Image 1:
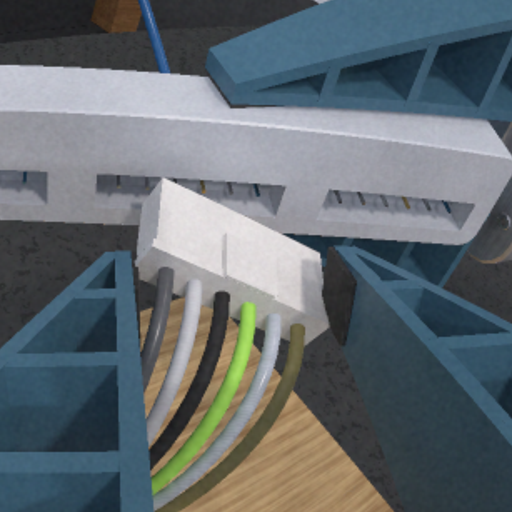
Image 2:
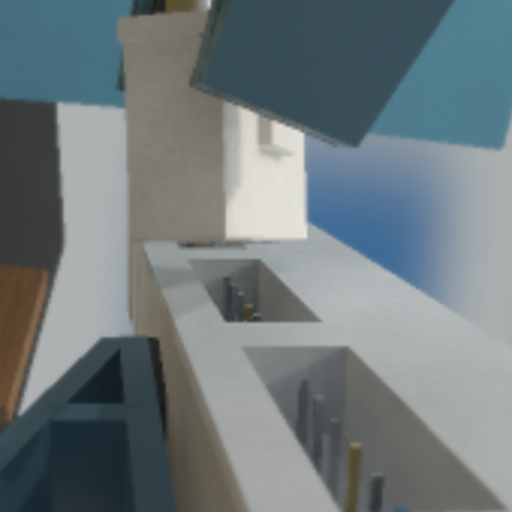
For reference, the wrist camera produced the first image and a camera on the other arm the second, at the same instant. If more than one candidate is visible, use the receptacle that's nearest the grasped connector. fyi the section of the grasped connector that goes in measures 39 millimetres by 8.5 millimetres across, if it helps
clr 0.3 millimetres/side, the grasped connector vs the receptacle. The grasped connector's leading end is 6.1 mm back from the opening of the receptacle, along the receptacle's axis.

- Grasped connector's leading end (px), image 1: (234, 228)
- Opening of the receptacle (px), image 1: (190, 196)
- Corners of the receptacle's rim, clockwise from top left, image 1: (97, 173), (286, 185), (275, 217), (94, 207)
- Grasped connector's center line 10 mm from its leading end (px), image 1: (235, 264)
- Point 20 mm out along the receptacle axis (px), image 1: (202, 267)
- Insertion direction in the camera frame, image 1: [-0.02, -0.75, 0.66]
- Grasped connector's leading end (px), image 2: (231, 241)
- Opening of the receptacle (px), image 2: (245, 286)
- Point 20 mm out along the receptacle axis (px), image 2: (248, 101)
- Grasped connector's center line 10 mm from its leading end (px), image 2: (228, 141)
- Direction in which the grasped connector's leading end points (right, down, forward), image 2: [0.03, 1.00, 0.08]
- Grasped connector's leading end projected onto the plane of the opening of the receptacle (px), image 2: (230, 301)
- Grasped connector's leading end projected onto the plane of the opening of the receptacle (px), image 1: (230, 208)
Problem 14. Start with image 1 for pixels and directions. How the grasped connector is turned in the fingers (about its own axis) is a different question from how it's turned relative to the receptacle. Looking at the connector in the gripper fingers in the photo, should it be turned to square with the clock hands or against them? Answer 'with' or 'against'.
against
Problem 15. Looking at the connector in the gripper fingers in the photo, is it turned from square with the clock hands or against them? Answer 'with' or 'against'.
with
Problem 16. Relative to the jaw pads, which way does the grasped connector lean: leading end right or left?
Right
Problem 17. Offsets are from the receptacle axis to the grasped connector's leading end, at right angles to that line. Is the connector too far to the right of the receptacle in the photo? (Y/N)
Y
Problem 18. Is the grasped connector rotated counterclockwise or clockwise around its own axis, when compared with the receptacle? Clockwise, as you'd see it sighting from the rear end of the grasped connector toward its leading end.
Clockwise
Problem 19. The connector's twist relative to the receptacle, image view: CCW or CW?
CW
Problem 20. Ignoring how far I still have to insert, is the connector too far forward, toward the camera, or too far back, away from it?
It's too far back.
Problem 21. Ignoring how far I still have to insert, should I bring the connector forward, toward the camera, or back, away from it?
I should bring it forward.
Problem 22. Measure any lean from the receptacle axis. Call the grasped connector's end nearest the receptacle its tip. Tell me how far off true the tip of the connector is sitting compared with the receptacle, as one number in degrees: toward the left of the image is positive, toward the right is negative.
-8°
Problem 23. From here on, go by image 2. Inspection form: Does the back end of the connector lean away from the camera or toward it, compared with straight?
The back end leans 8° away from the camera.
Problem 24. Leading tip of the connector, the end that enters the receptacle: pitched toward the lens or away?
Toward the lens
